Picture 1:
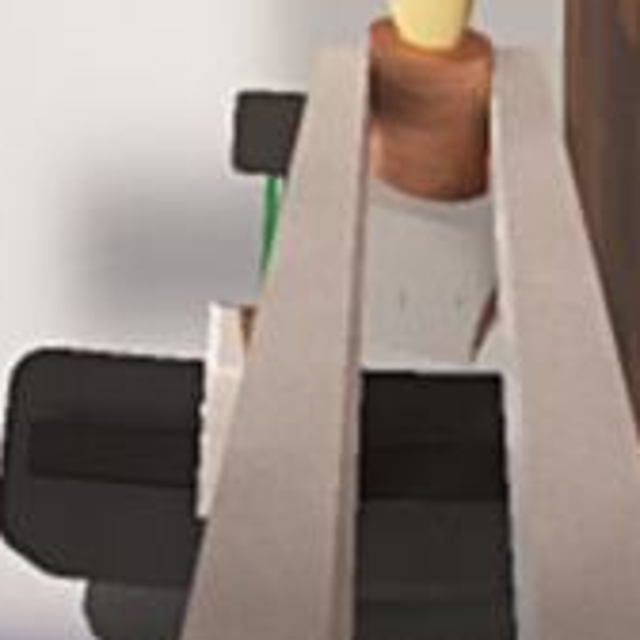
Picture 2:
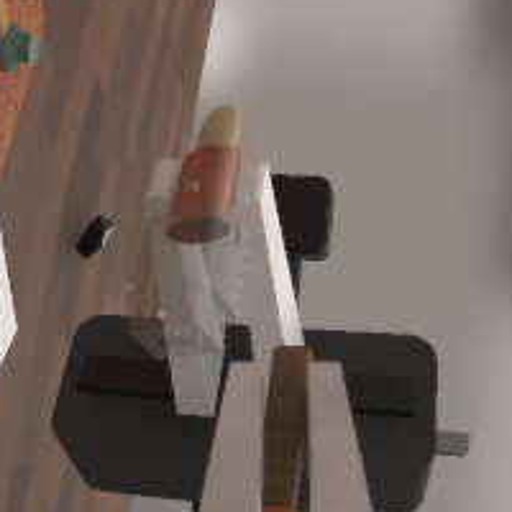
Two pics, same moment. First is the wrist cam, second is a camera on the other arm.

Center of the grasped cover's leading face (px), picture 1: (431, 325)
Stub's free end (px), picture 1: (263, 312)
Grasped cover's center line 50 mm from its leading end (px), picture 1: (430, 72)
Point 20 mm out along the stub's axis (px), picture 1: (252, 224)
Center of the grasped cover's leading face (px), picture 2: (174, 341)
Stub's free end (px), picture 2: (293, 347)
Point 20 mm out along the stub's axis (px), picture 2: (302, 272)
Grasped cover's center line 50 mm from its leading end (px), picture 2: (209, 173)
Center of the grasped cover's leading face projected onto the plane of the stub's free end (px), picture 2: (172, 348)
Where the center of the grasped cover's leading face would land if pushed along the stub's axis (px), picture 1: (431, 332)
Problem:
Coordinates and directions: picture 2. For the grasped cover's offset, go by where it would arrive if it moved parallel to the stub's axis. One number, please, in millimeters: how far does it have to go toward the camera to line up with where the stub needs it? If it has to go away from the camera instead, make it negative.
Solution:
+9 mm
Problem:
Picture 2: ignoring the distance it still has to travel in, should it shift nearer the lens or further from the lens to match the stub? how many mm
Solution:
nearer the lens, 9 mm
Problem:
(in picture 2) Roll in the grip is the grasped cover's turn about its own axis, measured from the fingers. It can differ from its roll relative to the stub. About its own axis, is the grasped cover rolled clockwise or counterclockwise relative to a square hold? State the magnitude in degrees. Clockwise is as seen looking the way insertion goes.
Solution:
Clockwise, 20 degrees
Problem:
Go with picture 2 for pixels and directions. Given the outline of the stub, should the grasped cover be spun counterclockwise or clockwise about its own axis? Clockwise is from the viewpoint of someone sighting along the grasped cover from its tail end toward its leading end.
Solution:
Counterclockwise
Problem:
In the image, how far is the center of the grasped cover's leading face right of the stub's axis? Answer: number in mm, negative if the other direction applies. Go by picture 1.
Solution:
26
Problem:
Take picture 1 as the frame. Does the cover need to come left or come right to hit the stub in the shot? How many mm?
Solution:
Left, 26 mm
